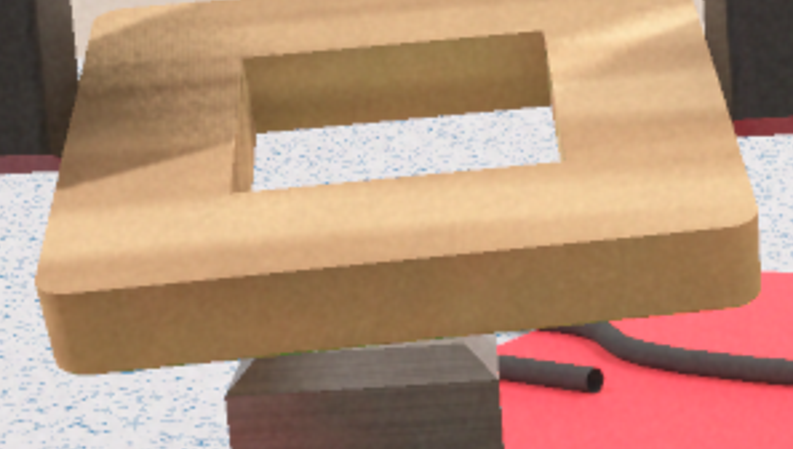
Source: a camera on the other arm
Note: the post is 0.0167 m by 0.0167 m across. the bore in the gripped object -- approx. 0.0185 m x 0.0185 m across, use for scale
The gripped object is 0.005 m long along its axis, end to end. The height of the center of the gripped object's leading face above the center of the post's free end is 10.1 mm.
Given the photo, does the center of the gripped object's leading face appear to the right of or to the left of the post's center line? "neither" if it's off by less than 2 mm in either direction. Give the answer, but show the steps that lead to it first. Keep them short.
Bottom at (407, 185), post at (365, 329)
Gap along the axis ≈ 10.1 mm
Pushed straight on, it lands at (422, 351)
Its miss has a component of 54.7 px to the right
Scale that way ≈ 16.08 px/mm
Offset = 54.7 / 16.08 = 3.4 mm
Final answer: Right
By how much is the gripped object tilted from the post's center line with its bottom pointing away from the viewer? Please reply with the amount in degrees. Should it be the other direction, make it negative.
18
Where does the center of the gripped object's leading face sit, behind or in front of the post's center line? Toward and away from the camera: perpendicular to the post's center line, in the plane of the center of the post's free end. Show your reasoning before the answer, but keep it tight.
Bottom at (407, 185), post at (365, 329)
Gap along the axis ≈ 10.1 mm
Pushed straight on, it lands at (422, 351)
Its miss has a component of 25.6 px toward the viewer
Scale that way ≈ 3.12 px/mm
Offset = 25.6 / 3.12 = 8.2 mm
Final answer: In front
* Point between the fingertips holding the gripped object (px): (401, 145)
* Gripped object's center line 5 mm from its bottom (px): (396, 107)
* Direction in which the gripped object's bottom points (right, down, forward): [0.03, 0.80, 0.61]
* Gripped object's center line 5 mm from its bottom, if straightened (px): (400, 100)
